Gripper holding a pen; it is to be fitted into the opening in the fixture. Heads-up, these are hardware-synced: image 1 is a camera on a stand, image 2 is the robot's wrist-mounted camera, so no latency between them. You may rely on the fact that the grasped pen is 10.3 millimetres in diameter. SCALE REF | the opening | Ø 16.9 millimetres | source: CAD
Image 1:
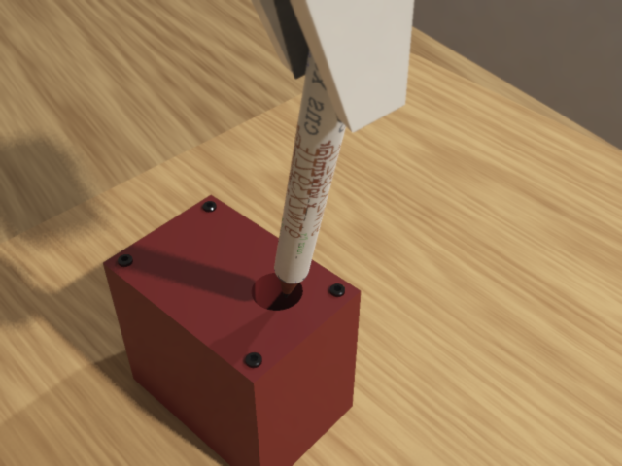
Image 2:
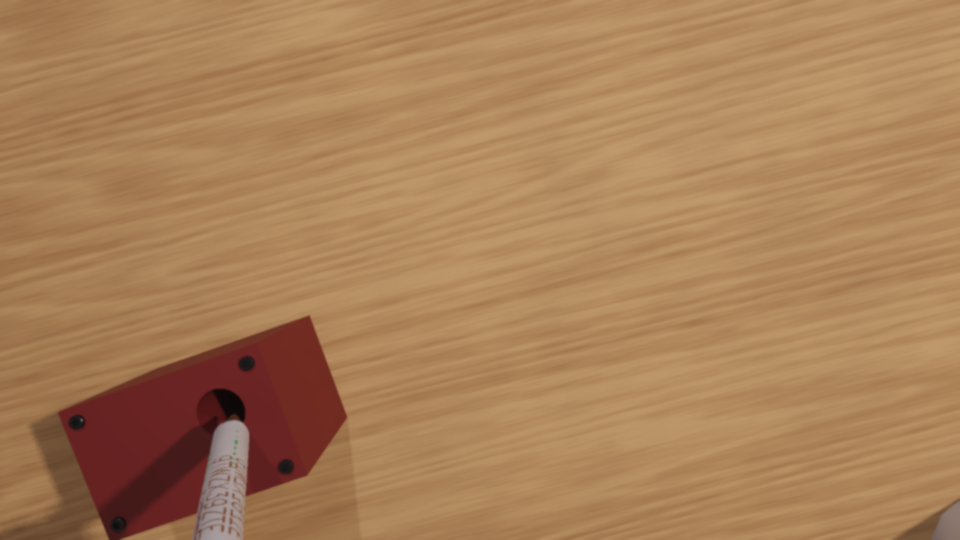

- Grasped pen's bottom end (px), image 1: [285, 296]
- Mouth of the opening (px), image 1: [277, 291]
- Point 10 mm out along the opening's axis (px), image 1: [276, 269]
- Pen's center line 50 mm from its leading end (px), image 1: [302, 217]
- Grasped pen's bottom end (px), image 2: [234, 414]
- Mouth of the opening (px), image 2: [221, 412]
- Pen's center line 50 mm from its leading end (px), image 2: [225, 477]
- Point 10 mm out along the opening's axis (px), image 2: [208, 421]
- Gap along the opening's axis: 3 mm
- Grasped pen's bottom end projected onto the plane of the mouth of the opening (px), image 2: [237, 411]
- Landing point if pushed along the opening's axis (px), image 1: [285, 302]
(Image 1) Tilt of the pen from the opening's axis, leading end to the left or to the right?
Left
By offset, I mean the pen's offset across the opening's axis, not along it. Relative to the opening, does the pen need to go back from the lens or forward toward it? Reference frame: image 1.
Back from the lens, 5 mm.
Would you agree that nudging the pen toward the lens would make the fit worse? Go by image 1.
Yes
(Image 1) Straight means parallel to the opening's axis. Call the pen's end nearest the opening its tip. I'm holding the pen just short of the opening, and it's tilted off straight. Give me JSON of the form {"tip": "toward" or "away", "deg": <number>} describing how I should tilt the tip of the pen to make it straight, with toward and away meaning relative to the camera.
{"tip": "toward", "deg": 18}
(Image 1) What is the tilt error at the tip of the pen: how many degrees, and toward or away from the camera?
18° away from the camera
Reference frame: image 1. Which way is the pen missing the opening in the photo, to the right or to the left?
It's missing it to the right.
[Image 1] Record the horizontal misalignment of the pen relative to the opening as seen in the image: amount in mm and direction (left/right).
3 mm right
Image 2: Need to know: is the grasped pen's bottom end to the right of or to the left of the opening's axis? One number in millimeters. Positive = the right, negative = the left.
6
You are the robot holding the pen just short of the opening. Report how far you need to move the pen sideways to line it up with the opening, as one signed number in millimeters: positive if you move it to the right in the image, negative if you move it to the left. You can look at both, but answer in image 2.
-6 mm
